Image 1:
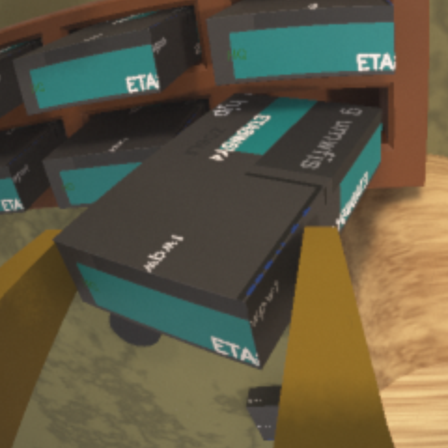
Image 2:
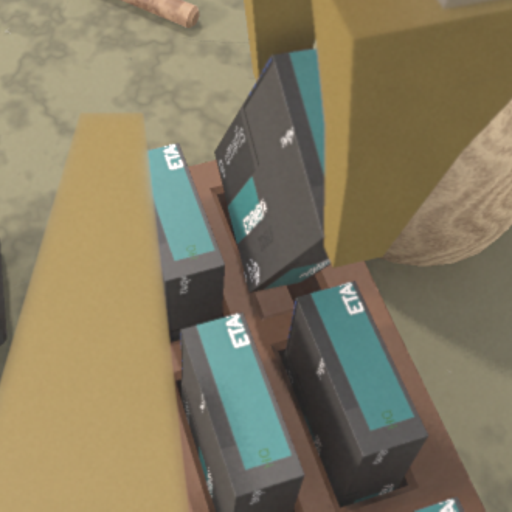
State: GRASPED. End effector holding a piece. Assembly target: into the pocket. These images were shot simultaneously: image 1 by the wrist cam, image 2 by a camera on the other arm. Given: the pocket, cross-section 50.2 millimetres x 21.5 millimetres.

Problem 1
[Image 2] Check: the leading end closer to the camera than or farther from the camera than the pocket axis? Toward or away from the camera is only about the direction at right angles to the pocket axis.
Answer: Closer

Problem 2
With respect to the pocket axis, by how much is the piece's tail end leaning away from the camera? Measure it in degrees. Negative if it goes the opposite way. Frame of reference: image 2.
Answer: -17

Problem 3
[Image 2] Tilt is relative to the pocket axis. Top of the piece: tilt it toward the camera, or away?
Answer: Away

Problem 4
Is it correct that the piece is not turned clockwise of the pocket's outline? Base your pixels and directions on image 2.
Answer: No

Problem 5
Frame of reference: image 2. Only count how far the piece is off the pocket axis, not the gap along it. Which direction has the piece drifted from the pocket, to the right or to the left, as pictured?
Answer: It has drifted to the left.

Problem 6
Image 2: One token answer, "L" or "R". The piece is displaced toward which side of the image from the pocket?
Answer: L

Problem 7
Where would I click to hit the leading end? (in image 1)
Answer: (305, 126)

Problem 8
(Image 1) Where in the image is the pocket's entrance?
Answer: (316, 120)

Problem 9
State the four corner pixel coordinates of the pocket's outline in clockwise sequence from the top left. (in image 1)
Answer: (241, 96), (388, 88), (388, 145), (249, 152)

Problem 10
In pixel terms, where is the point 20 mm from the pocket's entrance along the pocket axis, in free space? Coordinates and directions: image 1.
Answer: (313, 142)

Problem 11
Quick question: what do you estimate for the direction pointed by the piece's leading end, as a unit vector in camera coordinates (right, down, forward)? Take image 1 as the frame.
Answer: [0.36, -0.60, 0.71]

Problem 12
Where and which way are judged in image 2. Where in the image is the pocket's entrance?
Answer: (269, 241)

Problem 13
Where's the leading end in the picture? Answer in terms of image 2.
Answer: (258, 215)

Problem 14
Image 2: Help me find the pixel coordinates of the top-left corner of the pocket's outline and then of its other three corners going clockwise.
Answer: (216, 191), (273, 176), (326, 296), (264, 313)

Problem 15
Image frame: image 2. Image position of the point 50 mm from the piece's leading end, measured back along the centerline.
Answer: (301, 169)

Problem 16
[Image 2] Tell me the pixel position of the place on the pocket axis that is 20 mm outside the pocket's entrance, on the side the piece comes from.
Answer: (273, 209)

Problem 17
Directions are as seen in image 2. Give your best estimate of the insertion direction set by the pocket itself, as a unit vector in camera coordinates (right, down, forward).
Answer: [0.00, 0.61, 0.79]

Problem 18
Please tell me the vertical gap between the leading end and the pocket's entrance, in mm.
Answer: 22 mm

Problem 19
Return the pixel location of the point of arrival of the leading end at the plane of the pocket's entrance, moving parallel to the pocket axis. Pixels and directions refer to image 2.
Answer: (254, 250)

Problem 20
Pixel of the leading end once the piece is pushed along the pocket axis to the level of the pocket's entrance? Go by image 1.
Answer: (309, 104)
